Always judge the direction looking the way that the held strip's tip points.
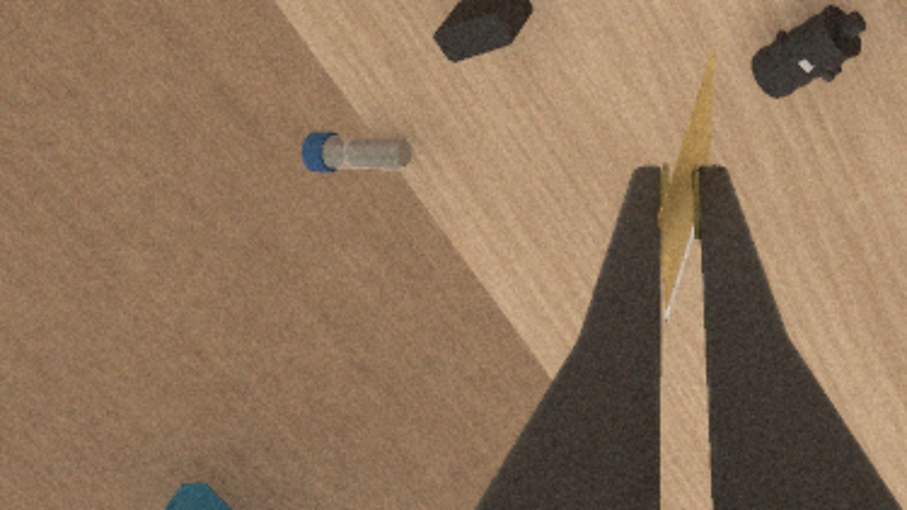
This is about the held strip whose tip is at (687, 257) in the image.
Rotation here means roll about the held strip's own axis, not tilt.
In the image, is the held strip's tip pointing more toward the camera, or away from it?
away

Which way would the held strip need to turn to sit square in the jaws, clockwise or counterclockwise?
counterclockwise
